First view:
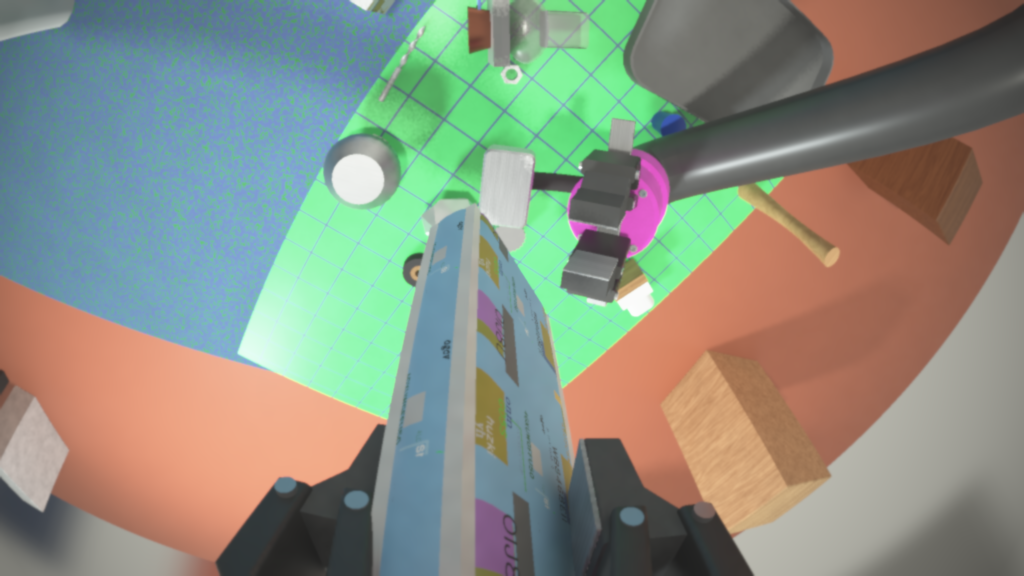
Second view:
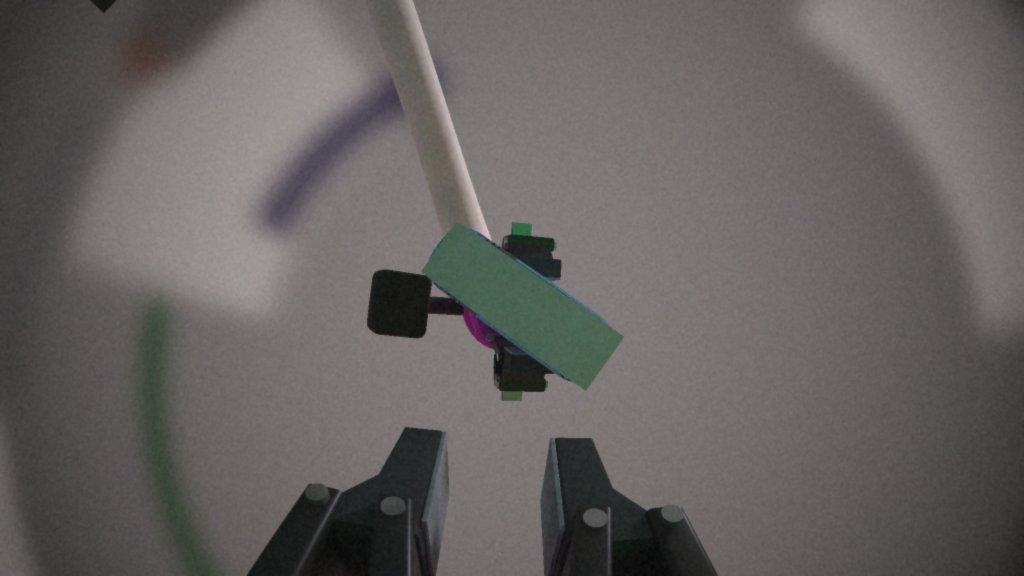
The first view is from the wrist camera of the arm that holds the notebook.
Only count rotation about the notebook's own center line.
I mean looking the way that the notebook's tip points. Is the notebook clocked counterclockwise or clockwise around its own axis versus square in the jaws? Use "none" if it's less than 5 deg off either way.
counterclockwise
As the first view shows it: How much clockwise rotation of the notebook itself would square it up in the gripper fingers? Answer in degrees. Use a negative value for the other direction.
+32
